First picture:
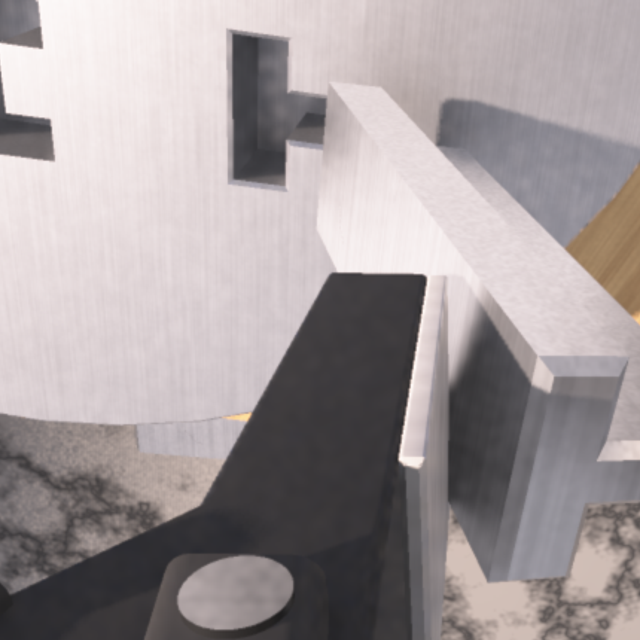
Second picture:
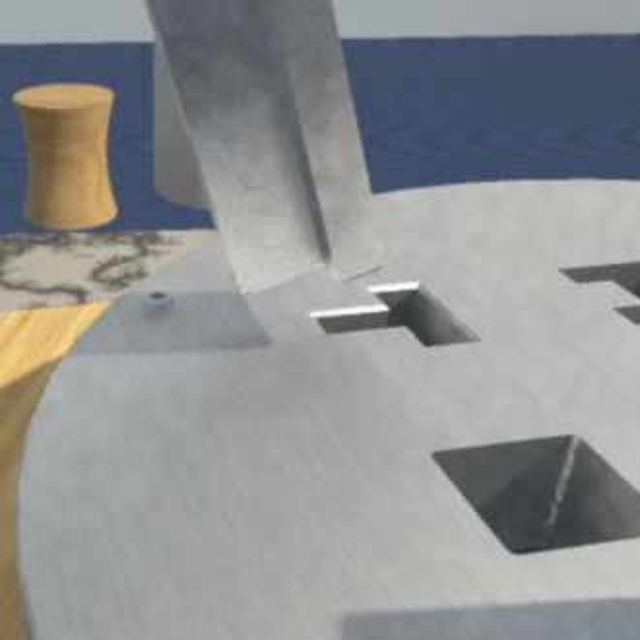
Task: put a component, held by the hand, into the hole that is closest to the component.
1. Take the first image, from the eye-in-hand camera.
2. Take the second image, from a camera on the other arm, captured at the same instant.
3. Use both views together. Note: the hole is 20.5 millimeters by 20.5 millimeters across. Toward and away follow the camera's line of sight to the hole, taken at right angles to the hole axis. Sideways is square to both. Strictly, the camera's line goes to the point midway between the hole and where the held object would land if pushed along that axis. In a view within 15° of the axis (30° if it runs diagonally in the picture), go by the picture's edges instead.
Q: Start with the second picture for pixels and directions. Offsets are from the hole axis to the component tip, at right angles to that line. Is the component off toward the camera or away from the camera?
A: toward the camera
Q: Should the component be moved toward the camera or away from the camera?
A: away from the camera
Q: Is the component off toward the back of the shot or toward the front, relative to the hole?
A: Toward the front
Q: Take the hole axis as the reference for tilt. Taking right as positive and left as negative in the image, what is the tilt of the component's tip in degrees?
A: 17.1°
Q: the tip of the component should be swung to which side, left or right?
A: left
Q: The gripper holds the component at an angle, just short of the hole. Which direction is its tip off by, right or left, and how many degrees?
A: Right, 17.1 degrees
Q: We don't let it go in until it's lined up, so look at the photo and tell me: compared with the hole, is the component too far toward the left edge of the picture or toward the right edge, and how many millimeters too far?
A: Toward the left edge, 13.2 mm
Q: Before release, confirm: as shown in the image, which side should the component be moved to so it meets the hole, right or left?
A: Right
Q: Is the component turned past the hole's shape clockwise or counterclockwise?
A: clockwise
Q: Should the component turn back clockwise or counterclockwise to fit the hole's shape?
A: counterclockwise
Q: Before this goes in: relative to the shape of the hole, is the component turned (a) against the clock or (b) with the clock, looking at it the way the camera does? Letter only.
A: b
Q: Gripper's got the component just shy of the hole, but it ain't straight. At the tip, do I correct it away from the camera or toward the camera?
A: Toward
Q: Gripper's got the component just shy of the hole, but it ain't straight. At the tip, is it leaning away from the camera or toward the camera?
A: Away
